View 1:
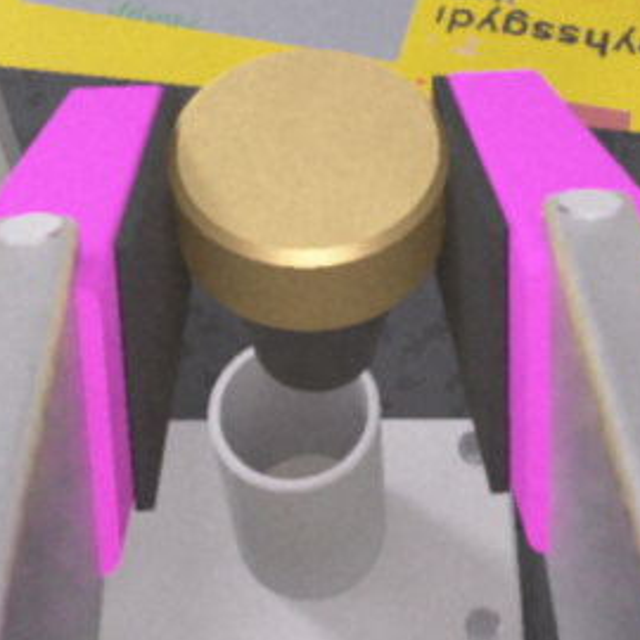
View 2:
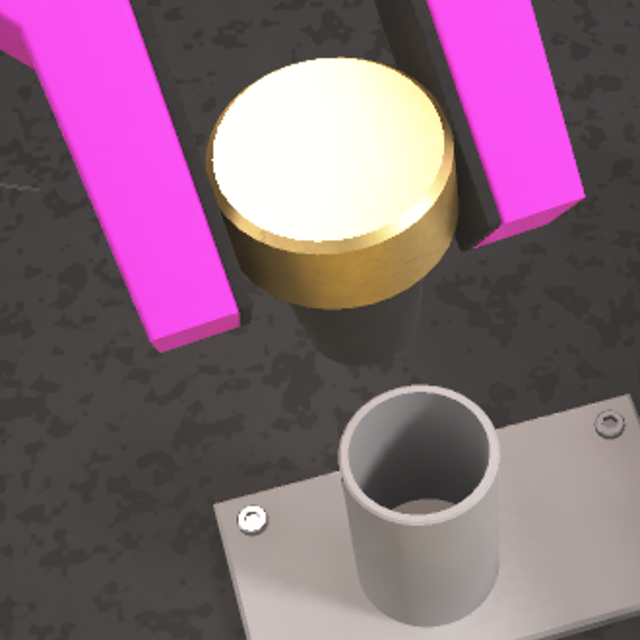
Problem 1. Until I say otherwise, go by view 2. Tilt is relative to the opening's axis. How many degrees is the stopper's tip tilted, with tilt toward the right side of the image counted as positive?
2°

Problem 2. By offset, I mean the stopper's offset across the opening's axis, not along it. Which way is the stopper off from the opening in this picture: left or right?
left

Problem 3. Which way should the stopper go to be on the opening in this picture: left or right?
right

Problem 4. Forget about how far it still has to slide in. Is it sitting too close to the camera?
No

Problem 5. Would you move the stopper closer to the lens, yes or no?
Yes

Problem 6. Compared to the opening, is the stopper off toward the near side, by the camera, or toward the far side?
Toward the far side, 4.9 mm.
